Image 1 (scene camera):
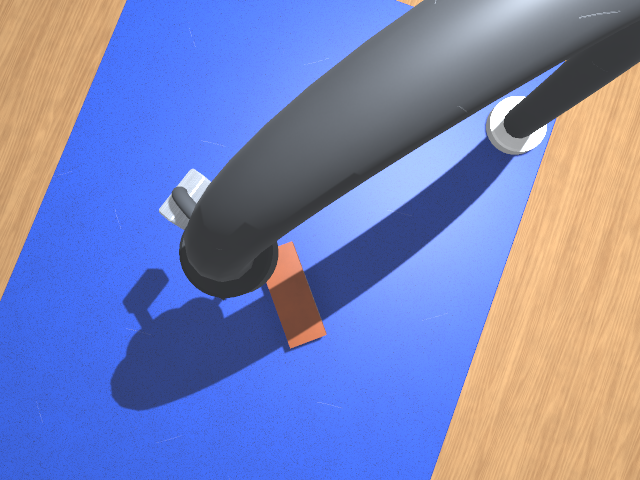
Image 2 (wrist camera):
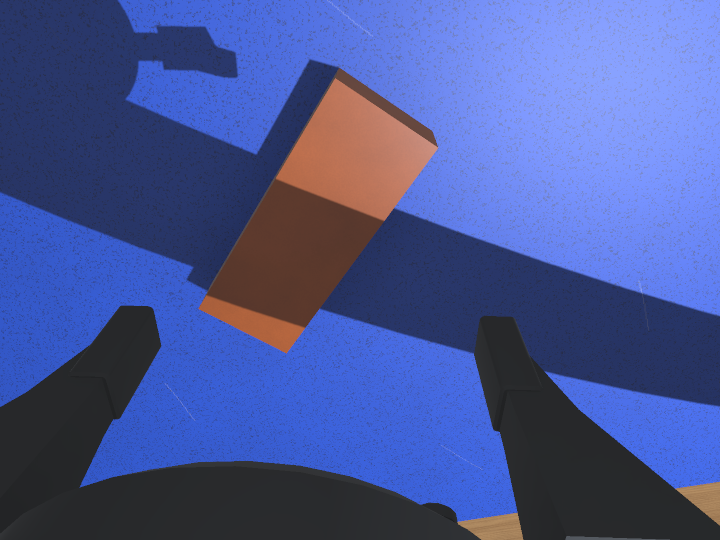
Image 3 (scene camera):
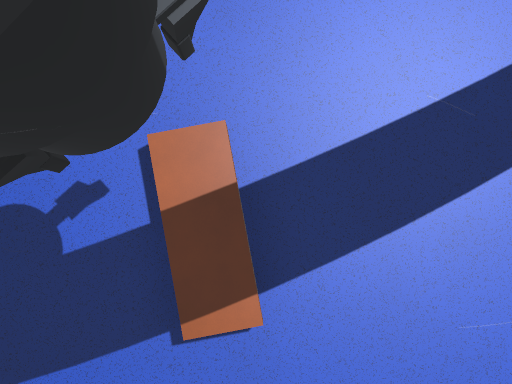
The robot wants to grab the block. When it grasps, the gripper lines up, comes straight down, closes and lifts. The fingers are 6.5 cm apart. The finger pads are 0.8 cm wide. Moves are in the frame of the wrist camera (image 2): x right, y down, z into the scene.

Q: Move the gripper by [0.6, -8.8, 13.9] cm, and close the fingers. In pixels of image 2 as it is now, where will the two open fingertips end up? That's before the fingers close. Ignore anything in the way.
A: [285, 107] and [423, 110]

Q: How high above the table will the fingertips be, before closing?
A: 2.5 cm

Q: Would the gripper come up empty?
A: Yes

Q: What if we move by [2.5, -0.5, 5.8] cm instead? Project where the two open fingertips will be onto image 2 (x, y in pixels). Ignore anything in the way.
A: [307, 289] and [513, 295]

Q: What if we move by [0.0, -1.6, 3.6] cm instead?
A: [208, 254] and [447, 261]

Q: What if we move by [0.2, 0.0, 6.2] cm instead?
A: [237, 306] and [439, 311]

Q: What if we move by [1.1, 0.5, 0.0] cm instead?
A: [209, 350] and [528, 360]

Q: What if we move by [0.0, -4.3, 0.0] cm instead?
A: [158, 115] and [476, 123]

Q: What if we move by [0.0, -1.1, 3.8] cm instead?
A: [211, 273] and [445, 279]
